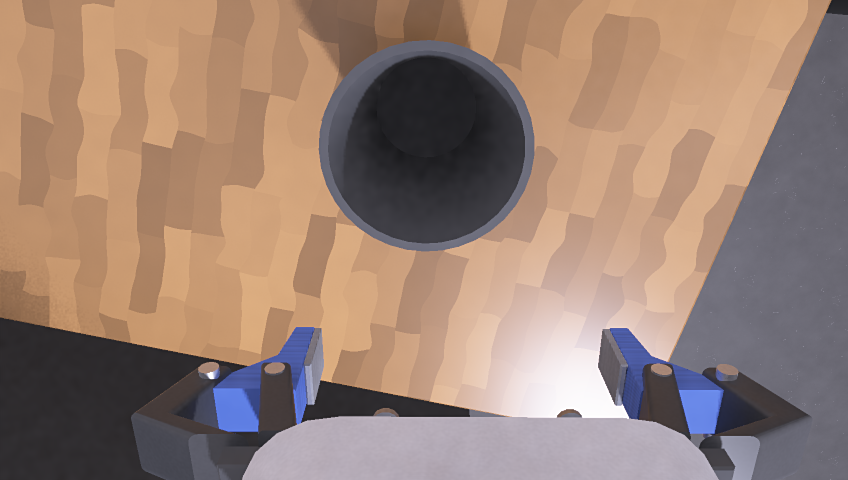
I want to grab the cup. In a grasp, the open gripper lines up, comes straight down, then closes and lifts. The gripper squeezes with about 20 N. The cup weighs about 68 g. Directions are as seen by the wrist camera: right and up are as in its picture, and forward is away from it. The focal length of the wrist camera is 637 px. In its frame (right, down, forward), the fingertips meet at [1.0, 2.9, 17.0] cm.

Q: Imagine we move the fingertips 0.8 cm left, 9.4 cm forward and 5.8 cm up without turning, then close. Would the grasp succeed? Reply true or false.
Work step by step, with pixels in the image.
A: Open fingertips: [340, 169] and [518, 170]
Their height above the table: 6.9 cm
Way in: a finger hits the cup at [530, 170].
Answer: false
